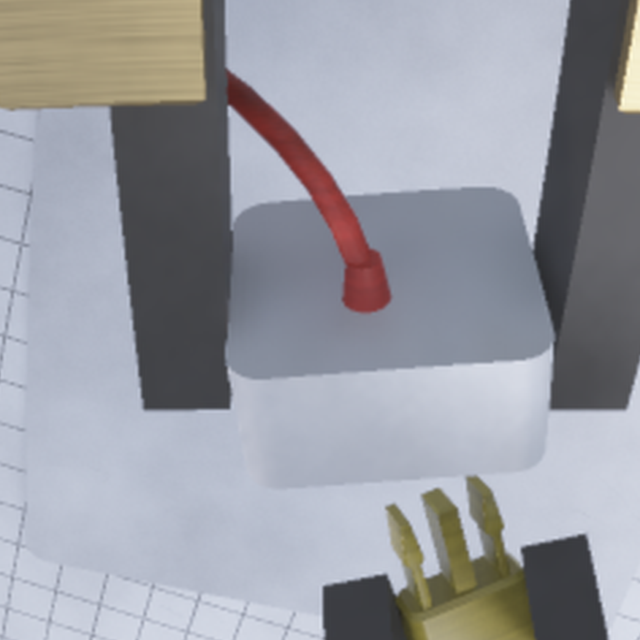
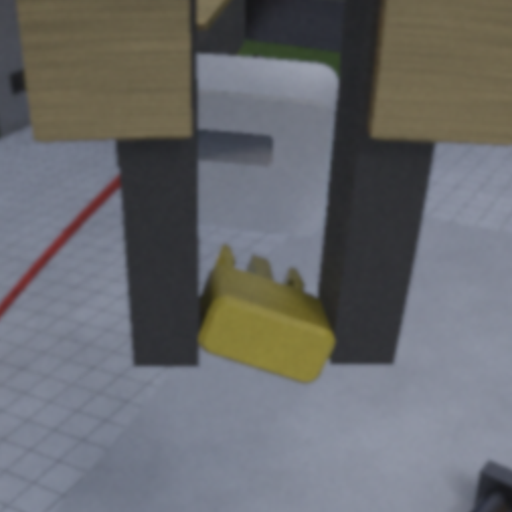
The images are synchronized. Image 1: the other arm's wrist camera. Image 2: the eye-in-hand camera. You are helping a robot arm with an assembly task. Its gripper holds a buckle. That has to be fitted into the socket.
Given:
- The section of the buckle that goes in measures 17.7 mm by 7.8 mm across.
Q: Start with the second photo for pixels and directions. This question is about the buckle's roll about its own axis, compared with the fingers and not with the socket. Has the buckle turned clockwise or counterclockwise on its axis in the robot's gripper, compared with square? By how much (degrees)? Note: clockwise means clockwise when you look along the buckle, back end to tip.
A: clockwise, 20.0°
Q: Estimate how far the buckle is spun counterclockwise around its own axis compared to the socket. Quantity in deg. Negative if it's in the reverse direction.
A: -18.2
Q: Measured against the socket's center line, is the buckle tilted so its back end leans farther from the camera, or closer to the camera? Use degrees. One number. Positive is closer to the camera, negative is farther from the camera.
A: 19.9
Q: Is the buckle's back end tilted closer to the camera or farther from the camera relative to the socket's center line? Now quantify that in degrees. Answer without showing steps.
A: closer, 19.9°
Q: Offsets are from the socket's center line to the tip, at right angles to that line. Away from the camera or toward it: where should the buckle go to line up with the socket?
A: Toward it
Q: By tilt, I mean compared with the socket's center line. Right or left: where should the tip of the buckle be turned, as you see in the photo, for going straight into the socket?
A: right
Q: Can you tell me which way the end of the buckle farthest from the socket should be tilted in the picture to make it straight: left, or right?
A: Left
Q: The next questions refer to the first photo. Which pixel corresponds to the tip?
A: [438, 498]
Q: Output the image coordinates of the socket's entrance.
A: [375, 411]
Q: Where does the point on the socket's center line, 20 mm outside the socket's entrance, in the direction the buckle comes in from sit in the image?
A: [382, 509]
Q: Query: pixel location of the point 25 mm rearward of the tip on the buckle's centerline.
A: [469, 621]
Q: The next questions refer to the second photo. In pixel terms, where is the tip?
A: [253, 273]
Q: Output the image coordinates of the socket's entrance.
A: [231, 147]
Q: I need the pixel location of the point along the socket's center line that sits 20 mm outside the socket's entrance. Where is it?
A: [217, 195]
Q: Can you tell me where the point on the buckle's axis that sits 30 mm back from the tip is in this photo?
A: [265, 334]
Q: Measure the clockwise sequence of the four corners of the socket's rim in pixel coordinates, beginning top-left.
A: [190, 128], [274, 135], [272, 167], [191, 159]
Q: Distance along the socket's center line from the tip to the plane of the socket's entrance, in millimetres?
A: 30.6 mm
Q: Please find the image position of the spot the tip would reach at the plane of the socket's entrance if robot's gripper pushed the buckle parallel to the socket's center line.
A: [271, 192]
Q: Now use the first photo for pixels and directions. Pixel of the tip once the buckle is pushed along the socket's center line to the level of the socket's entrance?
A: [435, 354]
